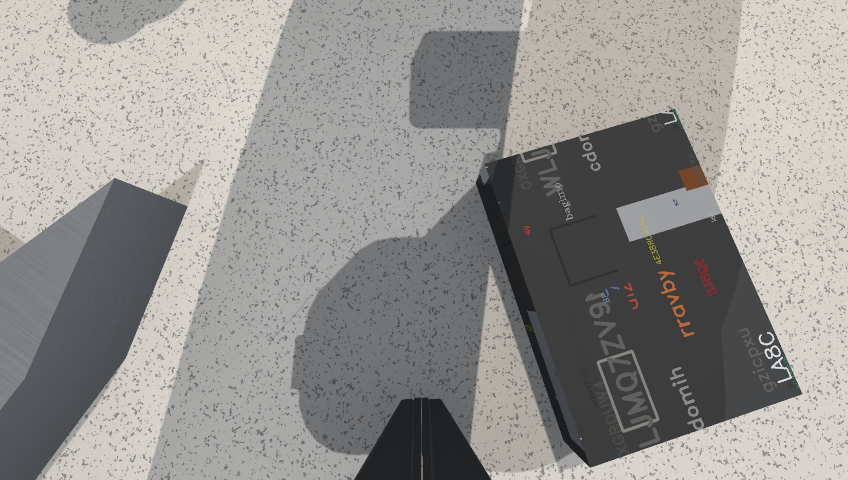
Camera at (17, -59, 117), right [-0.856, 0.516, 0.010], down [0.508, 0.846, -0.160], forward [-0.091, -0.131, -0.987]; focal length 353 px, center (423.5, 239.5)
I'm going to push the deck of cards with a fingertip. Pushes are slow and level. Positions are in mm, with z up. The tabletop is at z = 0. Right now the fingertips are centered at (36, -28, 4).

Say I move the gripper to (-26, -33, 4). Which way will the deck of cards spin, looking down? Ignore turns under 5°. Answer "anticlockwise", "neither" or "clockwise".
neither
